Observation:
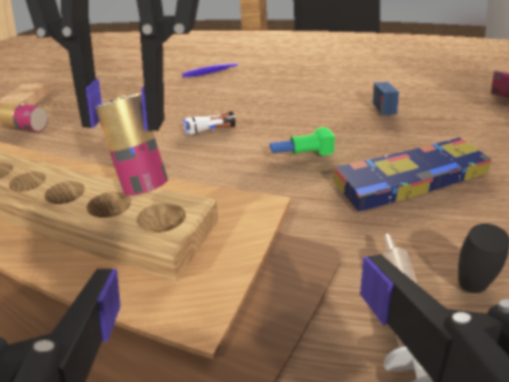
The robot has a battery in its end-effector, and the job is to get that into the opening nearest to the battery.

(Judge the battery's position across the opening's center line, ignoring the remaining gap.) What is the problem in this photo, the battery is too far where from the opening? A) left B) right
A

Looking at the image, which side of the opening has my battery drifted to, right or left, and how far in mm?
Left, 5 mm

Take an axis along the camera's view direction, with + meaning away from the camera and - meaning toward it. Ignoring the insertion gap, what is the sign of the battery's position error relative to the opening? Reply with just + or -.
+

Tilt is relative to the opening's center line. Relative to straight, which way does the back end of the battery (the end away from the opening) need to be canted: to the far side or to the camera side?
Camera side

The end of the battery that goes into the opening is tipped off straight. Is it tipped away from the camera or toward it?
toward

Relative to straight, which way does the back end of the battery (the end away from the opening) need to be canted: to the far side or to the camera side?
Camera side

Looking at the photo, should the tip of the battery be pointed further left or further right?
It should be pointed further left.

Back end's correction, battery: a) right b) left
a
